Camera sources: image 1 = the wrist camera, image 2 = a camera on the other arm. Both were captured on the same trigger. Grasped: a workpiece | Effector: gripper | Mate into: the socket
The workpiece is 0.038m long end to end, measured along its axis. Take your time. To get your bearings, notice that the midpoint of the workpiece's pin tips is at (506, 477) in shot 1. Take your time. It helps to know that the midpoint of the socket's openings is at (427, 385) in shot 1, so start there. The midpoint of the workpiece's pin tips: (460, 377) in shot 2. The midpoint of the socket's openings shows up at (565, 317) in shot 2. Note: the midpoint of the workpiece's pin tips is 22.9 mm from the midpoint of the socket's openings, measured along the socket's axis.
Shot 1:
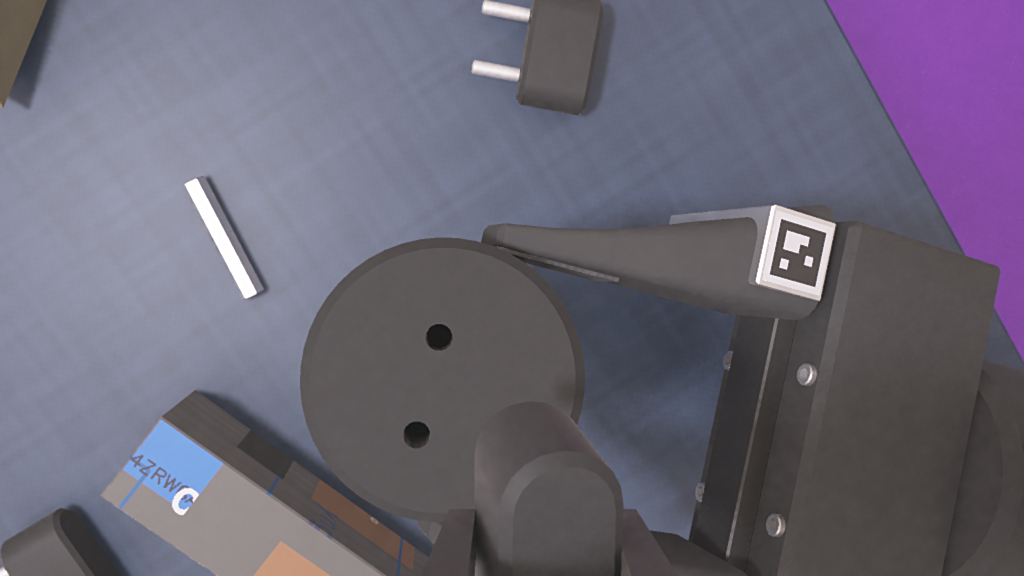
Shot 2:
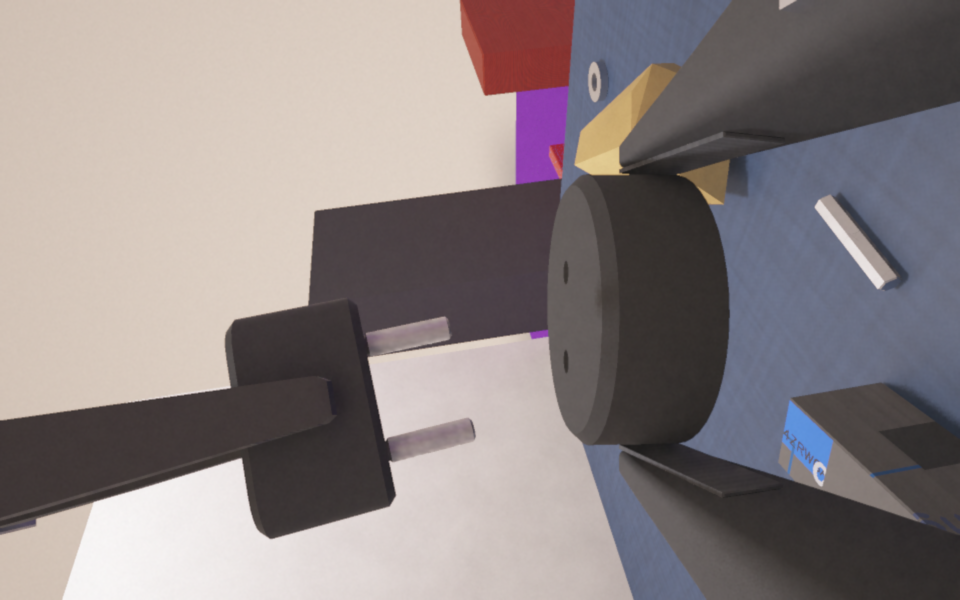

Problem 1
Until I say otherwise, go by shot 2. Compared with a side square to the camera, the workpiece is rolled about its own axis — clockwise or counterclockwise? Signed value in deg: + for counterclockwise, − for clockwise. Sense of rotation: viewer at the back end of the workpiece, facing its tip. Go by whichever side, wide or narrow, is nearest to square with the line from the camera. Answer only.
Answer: 4

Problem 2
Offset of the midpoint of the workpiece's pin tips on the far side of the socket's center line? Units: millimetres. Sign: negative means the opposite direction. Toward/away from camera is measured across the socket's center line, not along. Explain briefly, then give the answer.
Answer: Tip at (460, 377), socket at (565, 317)
Gap along the axis ≈ 22.9 mm
Pushed straight in, it lands at (584, 375)
Its miss has a component of 16.6 px toward the camera
Scale that way ≈ 1.12 px/mm
Offset = 16.6 / 1.12 = 14.8 mm
Answer: -14.8

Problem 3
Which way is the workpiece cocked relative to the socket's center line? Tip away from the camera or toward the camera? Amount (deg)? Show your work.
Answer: If it were straight, the workpiece would be seen about 89° from end-on
It's seen about 81° from end-on
Its back end leans 89 - 81 = 8° toward the camera, so its tip points away from the camera
Answer: away, 8°

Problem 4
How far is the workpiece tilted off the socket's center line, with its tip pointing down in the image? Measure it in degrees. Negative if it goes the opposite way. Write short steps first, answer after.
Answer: Tip at (460, 377)
20 mm back along its center line: (351, 402)
If it were straight, that would be at (350, 378)
The difference has a component of 23.0 px down in the image
At about 5.65 px/mm, that's 23.0 / 5.65 = 4.1 mm
Its back end leans asin(4.1 / 20) = 12° that way, so its tip points up in the image
Answer: -12

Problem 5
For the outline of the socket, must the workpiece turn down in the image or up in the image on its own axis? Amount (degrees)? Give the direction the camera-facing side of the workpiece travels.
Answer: down, 14°

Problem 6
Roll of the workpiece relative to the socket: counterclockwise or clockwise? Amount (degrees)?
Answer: counterclockwise, 14°
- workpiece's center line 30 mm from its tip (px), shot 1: (548, 567)
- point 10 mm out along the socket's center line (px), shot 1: (426, 390)
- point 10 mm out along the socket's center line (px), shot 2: (519, 317)
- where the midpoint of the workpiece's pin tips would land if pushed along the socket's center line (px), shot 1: (497, 455)
